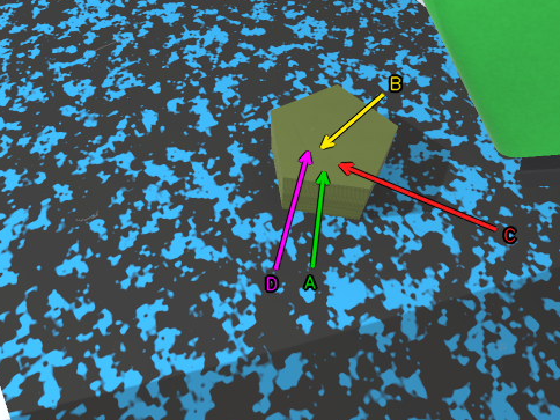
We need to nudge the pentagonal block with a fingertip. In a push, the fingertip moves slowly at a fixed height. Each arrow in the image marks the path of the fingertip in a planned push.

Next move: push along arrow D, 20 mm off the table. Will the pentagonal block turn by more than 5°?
Yes
